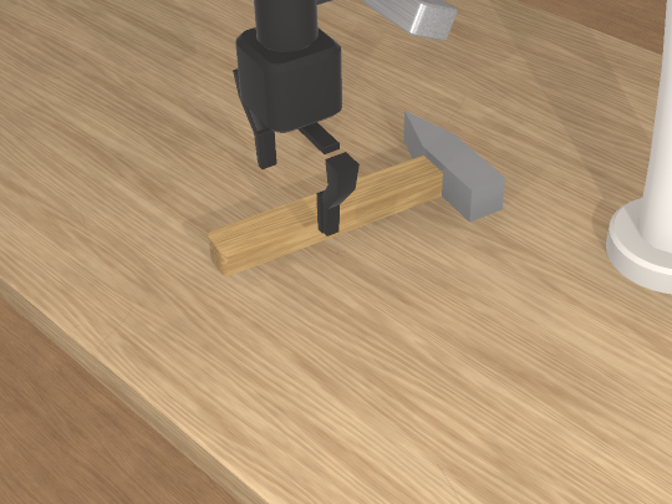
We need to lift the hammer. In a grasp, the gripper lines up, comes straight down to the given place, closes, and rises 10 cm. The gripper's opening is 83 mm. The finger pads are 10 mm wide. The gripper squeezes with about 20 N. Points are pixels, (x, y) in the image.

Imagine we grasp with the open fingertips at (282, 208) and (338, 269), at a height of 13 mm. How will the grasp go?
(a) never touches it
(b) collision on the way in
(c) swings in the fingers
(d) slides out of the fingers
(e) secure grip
c
